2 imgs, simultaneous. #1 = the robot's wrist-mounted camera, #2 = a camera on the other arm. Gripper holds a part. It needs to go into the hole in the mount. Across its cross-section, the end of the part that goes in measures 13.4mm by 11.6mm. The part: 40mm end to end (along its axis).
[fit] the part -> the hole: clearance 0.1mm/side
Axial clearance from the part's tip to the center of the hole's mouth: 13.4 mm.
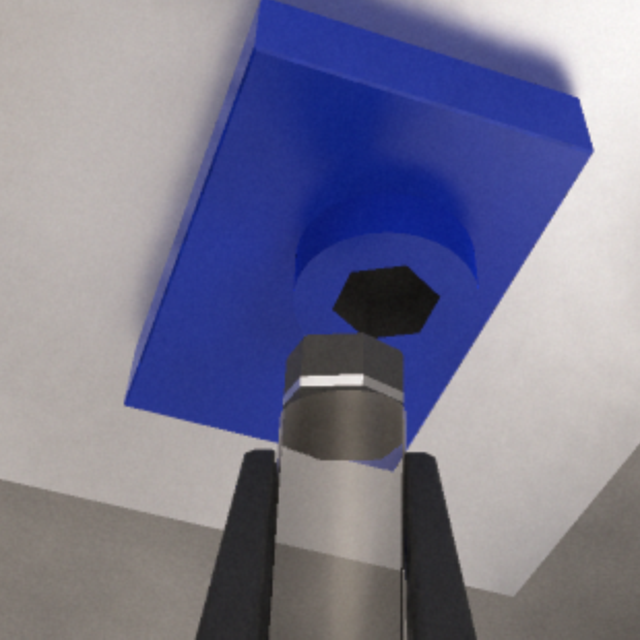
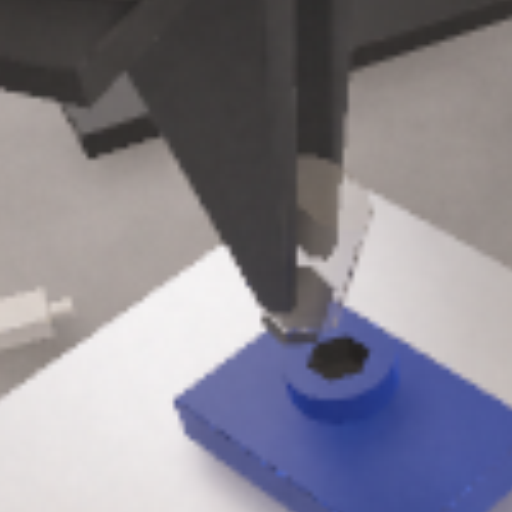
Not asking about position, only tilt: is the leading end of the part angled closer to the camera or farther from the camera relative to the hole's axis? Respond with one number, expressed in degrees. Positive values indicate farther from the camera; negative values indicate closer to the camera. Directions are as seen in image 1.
-22
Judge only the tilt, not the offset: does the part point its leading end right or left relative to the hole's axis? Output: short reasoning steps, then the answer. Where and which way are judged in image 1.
Leading end at [344, 352]
20 mm back along its center line: [337, 535]
If it were straight, that would be at [342, 503]
The difference has a component of 6.7 px left
At about 9.94 px/mm, that's 6.7 / 9.94 = 0.7 mm
Its back end leans asin(0.7 / 20) = 2° that way, so its leading end points right
So: right
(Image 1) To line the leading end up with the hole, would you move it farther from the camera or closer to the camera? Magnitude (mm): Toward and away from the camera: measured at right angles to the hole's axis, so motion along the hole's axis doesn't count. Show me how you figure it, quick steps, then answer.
Image 1: leading end at [344, 352], hole at [385, 303]
Image 2: leading end at [292, 321], hole at [338, 357]
Let g be the gap along the axis, d the offset away from image 1's camera, and s the offset to the right in image 1
s ≈ -4.9 mm
In image 1 it looks 5.4 mm out along the axis: 0.7 g + 0.72 d + 0.02 s = 5.4
In image 2 it looks 8.7 mm out along the axis: 0.71 g - 0.39 d + 0.59 s = 8.7
Solving: g = 13.4 mm, d = -5.4 mm
So: farther, 5.4 mm
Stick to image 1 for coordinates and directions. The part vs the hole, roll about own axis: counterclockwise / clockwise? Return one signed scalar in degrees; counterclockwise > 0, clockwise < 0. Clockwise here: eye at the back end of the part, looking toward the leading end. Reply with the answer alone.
1
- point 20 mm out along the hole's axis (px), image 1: [389, 430]
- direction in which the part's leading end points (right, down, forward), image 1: [0.05, -0.86, 0.51]
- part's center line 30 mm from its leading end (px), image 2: [318, 227]
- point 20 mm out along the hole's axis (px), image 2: [322, 286]
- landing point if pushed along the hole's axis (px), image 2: [304, 368]
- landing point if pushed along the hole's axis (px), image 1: [345, 271]
